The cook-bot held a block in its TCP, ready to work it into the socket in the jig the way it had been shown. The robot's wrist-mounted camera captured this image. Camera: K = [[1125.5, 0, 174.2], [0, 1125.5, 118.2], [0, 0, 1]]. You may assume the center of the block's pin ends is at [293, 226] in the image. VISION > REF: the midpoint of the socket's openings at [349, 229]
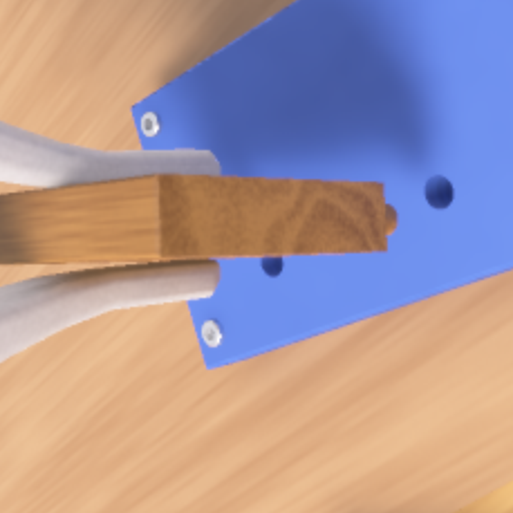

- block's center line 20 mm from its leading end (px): [188, 225]
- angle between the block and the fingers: 3.8°
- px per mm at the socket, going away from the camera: 5.2
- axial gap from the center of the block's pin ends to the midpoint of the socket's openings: 11.3 mm
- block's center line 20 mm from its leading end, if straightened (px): [192, 242]
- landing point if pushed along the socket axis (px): [343, 218]

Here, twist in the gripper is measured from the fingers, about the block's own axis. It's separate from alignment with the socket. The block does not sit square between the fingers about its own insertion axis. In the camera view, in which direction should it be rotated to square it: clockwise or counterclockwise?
Clockwise

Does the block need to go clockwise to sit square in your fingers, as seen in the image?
Yes

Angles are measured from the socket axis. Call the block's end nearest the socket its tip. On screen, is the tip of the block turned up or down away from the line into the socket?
down

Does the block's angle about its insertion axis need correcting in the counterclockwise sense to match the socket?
Yes.

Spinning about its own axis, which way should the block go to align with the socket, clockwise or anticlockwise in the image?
It should go anticlockwise.

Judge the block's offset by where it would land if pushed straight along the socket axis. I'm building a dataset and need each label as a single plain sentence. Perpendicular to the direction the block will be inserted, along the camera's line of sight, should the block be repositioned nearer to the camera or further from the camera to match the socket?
It should be repositioned nearer to the camera.

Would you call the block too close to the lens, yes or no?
No
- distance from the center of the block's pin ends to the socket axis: 2.0 mm
